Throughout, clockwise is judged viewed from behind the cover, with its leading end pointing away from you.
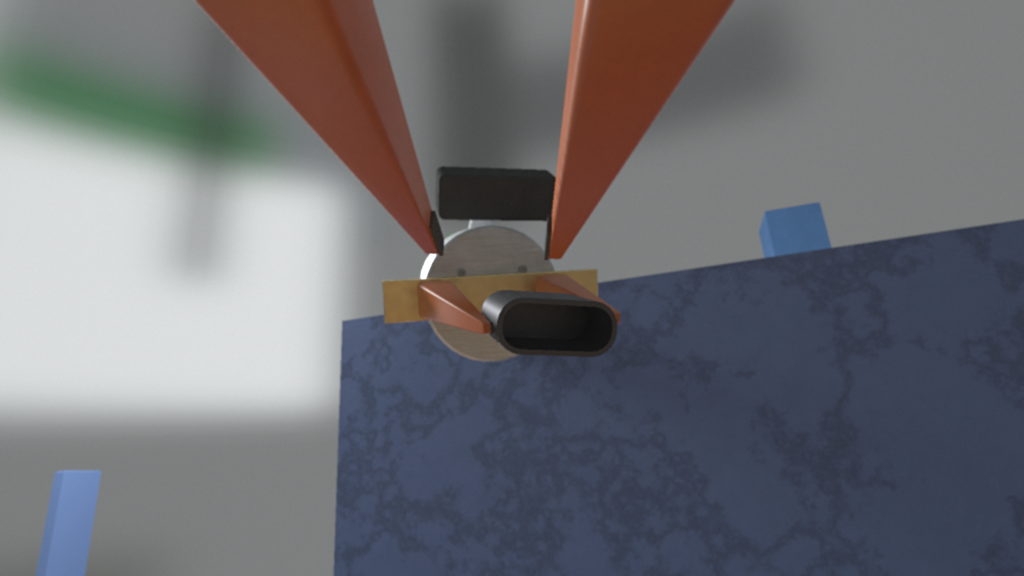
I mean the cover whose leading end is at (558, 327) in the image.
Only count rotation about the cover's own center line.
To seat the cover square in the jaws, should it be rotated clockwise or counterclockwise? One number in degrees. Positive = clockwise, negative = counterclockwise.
6.9

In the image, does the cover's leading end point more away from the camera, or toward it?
toward
